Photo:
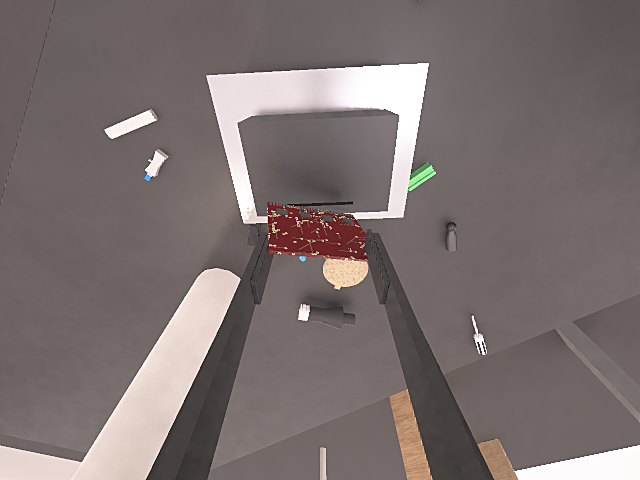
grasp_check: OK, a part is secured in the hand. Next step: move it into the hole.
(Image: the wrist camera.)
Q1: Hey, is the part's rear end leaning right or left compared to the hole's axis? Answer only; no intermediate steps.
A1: right
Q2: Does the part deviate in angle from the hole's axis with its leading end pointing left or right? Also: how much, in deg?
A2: left, 11°
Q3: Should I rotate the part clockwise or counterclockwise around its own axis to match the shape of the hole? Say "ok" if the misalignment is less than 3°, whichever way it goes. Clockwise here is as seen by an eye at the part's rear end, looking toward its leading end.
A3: counterclockwise
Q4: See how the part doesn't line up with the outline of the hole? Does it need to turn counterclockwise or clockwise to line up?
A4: counterclockwise
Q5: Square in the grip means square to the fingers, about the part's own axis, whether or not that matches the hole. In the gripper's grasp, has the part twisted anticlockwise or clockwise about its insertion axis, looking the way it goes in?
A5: Clockwise
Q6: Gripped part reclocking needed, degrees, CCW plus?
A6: +14°
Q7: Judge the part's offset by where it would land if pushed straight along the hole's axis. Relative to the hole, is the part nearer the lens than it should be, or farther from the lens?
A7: Nearer
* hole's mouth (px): (311, 204)
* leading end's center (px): (311, 209)
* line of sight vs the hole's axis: 25°
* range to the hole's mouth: 17.0 cm
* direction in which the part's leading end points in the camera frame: [-0.20, -0.53, 0.82]
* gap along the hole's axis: 13.3 mm
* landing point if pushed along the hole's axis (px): (312, 200)
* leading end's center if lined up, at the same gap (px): (311, 213)
